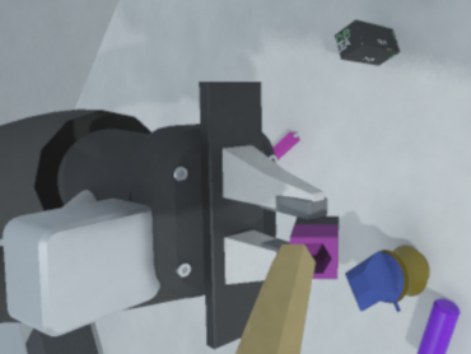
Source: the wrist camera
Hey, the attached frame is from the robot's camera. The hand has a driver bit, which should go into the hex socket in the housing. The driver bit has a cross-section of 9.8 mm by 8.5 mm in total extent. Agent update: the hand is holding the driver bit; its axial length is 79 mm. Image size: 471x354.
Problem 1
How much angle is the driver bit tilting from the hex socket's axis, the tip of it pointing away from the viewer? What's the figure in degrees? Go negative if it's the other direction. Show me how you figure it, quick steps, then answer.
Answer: Tip at [293, 261]
30 mm back along its center line: [276, 321]
If it were straight, that would be at [276, 321]
The difference has a component of 0.0 px toward the viewer
At about 5.59 px/mm, that's 0.0 / 5.59 = 0.0 mm
Its tail end leans asin(0.0 / 30) = 0° that way
So: 0
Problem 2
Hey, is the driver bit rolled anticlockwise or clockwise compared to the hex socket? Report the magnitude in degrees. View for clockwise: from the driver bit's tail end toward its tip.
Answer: 0°
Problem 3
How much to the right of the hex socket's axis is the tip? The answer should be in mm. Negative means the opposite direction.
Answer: -4.7
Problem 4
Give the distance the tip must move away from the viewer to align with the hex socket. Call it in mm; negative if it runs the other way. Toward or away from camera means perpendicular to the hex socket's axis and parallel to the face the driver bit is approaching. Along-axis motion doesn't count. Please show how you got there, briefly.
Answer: Tip at [293, 261], hex socket at [313, 258]
Gap along the axis ≈ 25.0 mm
Pushed straight in, it lands at [302, 230]
Its miss has a component of 25.4 px toward the viewer
Scale that way ≈ 3.52 px/mm
Offset = 25.4 / 3.52 = 7.2 mm
So: 7.2
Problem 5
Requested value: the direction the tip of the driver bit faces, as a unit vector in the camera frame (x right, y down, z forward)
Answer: [-0.03, -0.12, 0.99]
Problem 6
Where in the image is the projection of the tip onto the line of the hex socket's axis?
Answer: [307, 295]
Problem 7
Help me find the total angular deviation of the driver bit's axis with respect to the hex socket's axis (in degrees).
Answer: 0°
